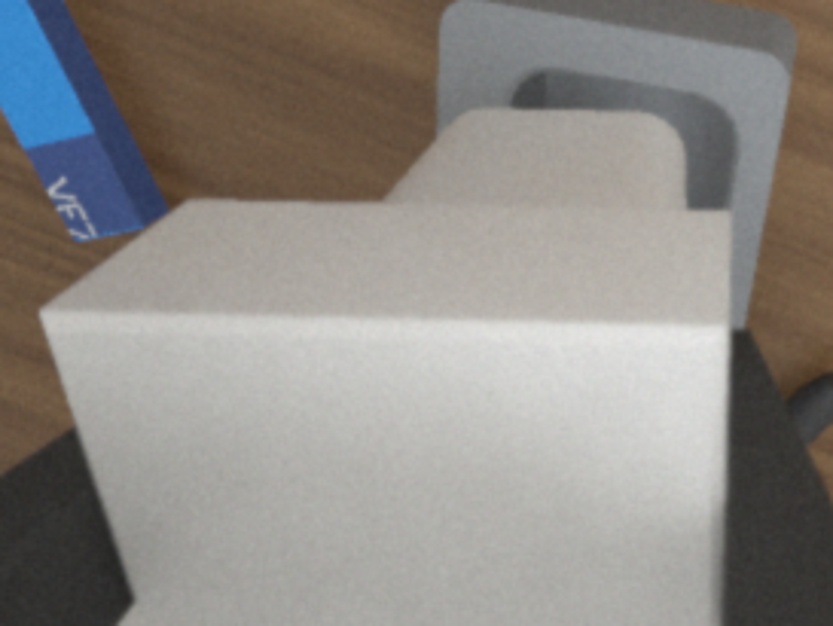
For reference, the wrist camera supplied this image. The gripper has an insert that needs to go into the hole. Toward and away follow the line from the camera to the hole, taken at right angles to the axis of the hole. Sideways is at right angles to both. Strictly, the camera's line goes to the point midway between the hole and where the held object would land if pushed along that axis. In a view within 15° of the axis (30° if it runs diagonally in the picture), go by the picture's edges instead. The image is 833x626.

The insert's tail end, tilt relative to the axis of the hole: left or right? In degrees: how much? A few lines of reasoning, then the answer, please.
Leading end at (568, 218)
50 mm back along its center line: (474, 445)
If it were straight, that would be at (425, 437)
The difference has a component of 46.4 px right
At about 9.98 px/mm, that's 46.4 / 9.98 = 4.6 mm
Its tail end leans asin(4.6 / 50) = 5° that way, so its leading end points left
Answer: right, 5°
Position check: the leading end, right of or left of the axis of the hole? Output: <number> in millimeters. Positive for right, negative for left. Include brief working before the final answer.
Leading end at (568, 218), hole at (612, 191)
Gap along the axis ≈ 9.3 mm
Pushed straight in, it lands at (585, 193)
Its miss has a component of 22.8 px left
Scale that way ≈ 6.15 px/mm
Offset = 22.8 / 6.15 = 3.7 mm
Answer: -3.7
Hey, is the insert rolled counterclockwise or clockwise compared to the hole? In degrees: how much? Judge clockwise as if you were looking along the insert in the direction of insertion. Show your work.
Across its leading end, its midline runs from (459, 215) to (678, 220)
Matched to the hole, that would run from (459, 201) to (677, 234)
So it's rolled about 8° counterclockwise
Answer: counterclockwise, 8°
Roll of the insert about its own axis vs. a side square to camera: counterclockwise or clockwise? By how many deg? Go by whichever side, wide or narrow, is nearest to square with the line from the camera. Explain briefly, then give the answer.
Across its leading end, its midline runs from (459, 215) to (678, 220)
Square to the camera, that would run from (463, 176) to (670, 257)
So it's rolled about 23° counterclockwise
Answer: counterclockwise, 23°
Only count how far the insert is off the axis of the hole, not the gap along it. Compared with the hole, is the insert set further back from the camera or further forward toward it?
Further back
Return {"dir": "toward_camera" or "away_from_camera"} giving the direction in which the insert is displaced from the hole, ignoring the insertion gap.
{"dir": "away_from_camera"}
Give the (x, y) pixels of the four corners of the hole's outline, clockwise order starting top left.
(510, 64), (741, 107), (706, 308), (498, 266)
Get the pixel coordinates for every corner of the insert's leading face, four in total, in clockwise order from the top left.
(447, 112), (677, 117), (679, 314), (470, 309)
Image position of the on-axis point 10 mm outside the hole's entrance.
(596, 218)
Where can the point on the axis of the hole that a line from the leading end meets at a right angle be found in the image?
(598, 216)
